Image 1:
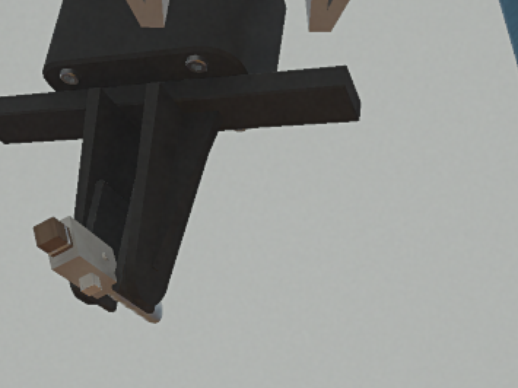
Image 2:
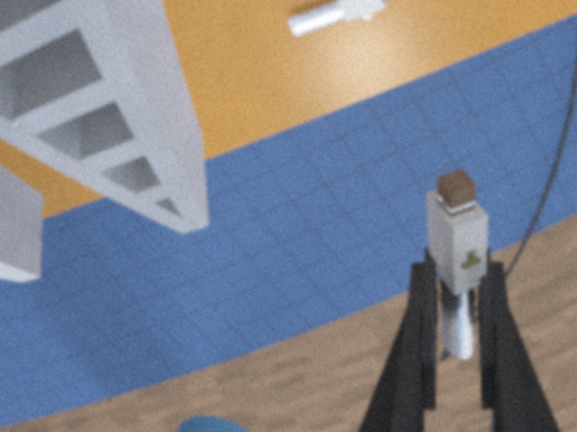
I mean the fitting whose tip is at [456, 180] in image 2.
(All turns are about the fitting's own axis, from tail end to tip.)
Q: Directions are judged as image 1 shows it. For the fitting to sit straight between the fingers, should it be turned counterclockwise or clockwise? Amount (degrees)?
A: 28 degrees clockwise
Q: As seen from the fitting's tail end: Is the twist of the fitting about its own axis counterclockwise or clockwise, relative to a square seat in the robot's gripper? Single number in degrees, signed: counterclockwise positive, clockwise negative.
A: -28
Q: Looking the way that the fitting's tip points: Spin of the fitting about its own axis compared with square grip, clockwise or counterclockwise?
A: Clockwise
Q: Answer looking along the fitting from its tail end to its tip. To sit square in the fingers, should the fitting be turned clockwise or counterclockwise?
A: Counterclockwise
